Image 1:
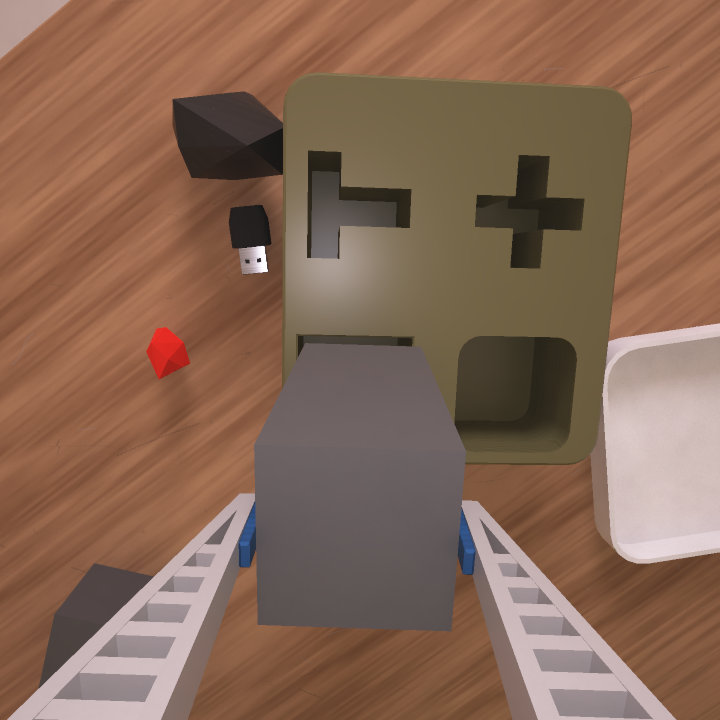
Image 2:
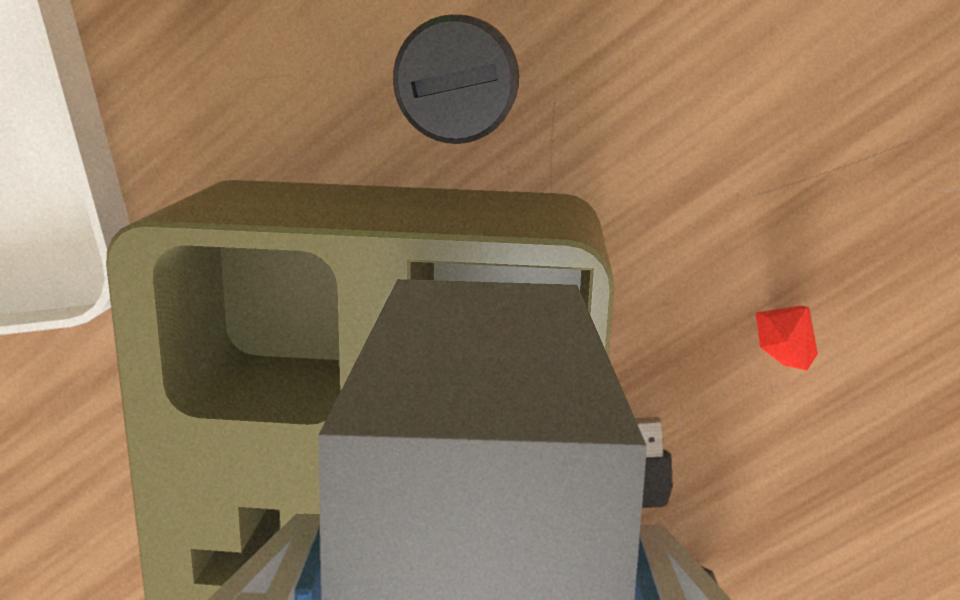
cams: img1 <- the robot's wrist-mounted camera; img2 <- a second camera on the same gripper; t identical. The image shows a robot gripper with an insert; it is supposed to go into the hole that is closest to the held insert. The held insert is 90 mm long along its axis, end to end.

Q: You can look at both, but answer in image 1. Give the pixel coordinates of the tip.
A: [361, 400]

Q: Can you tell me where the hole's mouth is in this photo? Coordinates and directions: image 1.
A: [354, 393]

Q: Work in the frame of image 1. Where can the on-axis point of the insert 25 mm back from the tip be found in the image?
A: [360, 425]

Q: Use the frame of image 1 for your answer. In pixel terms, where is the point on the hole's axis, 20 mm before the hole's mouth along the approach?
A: [356, 407]

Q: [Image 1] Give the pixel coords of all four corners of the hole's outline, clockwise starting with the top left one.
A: [298, 336], [412, 338], [407, 447], [297, 446]

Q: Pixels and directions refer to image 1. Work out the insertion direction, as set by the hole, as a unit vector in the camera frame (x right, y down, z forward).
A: [-0.05, -0.18, 0.98]

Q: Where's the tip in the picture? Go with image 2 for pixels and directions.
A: [484, 367]

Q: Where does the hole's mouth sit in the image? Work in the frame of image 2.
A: [496, 351]

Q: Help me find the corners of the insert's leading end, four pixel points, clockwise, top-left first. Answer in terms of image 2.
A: [397, 279], [577, 284], [567, 451], [396, 446]

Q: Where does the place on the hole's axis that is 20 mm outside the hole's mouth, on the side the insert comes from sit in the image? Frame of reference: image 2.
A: [491, 383]

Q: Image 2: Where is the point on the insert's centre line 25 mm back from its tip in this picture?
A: [483, 406]

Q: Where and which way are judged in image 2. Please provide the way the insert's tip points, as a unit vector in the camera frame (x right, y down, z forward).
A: [0.01, -0.25, 0.97]

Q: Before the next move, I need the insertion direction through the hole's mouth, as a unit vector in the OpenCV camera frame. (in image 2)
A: [0.08, -0.31, 0.95]

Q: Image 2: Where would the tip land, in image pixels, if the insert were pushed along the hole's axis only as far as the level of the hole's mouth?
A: [487, 350]

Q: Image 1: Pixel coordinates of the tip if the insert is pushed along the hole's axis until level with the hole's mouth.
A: [359, 393]

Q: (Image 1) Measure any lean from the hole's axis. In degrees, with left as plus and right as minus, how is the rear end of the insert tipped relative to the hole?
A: +4°

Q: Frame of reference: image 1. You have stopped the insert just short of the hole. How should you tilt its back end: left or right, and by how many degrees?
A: Right, 4°

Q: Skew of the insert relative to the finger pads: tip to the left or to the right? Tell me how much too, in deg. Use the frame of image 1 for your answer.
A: 0°

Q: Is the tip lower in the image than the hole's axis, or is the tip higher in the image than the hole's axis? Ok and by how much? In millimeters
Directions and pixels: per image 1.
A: 0.0 mm

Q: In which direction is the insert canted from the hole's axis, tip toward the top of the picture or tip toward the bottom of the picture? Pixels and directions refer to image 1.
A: Up
